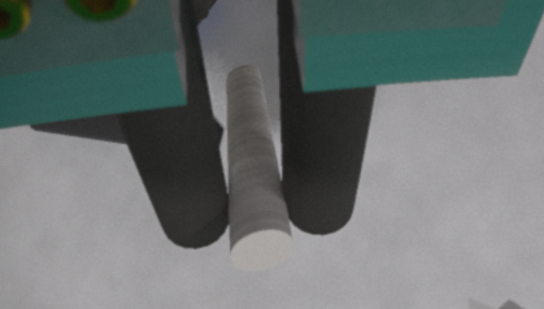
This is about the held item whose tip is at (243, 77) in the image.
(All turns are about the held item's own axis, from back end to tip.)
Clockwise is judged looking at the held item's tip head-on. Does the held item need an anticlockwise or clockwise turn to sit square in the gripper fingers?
Anticlockwise
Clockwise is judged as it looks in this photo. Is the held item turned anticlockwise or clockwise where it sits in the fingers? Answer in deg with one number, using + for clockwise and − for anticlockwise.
-17
